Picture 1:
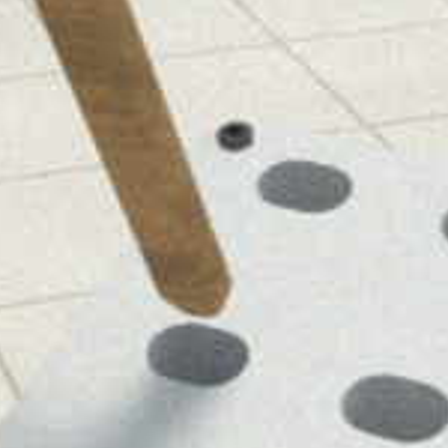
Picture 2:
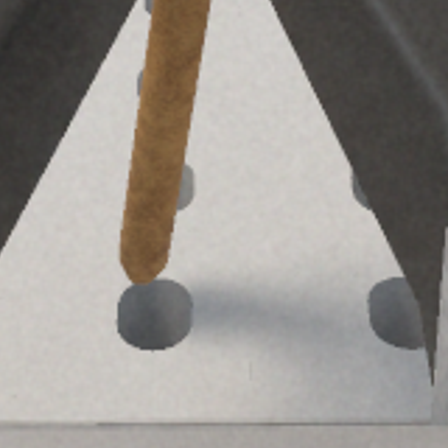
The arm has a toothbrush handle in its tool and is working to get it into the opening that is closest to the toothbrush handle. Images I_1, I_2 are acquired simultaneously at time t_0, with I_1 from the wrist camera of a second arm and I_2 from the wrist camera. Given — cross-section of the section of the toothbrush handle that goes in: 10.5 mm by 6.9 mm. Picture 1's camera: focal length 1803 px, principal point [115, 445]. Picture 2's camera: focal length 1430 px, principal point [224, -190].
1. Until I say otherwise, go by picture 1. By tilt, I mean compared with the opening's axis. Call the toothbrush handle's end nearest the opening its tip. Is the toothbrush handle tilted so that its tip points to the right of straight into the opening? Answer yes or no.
yes
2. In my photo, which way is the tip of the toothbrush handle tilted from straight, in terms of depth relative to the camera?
Away from the camera
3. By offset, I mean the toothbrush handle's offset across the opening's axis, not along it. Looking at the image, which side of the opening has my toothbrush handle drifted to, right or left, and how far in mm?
Right, 1.5 mm
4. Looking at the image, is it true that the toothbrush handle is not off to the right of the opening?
No
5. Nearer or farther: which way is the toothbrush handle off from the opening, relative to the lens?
Farther
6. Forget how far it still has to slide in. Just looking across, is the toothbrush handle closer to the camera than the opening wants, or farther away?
farther away
